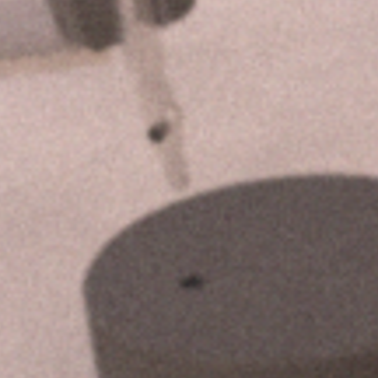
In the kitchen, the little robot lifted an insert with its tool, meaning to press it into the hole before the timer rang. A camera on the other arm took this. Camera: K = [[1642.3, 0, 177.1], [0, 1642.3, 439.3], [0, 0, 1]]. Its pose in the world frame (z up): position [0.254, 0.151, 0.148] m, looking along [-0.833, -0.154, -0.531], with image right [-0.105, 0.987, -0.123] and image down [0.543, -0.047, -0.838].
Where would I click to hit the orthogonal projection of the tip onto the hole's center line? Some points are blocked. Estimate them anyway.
[178, 183]
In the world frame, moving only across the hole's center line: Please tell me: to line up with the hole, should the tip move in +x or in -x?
-x
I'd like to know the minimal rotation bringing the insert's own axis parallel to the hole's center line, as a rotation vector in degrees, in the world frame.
[-7, -4, 0]
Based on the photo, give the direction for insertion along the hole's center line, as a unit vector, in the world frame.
[0.00, 0.00, -1.00]
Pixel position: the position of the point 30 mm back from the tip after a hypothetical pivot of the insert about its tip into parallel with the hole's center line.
[157, 15]
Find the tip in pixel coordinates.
[180, 187]
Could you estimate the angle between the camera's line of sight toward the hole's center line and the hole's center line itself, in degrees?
63°
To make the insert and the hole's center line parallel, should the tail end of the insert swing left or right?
Right
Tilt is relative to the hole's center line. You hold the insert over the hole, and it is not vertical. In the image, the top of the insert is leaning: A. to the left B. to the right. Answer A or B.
A
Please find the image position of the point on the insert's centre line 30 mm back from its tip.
[135, 23]
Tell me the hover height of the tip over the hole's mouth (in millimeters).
19.3 mm
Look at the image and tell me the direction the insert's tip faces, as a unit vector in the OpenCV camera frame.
[0.24, 0.79, 0.56]
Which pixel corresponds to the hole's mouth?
[191, 283]
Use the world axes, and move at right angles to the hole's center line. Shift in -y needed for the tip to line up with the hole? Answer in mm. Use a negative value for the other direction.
+0.6
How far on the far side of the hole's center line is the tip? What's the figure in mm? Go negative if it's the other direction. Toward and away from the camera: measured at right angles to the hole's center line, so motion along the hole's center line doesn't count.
-2.1
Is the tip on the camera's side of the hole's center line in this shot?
Yes
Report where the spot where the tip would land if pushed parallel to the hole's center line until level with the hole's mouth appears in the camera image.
[194, 288]
